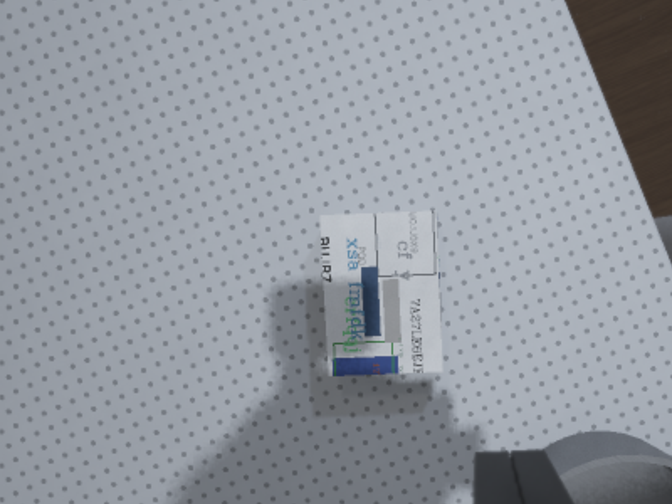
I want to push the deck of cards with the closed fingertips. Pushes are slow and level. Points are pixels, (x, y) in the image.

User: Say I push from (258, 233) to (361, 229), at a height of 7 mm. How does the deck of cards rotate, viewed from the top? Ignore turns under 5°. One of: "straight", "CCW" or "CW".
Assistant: CW
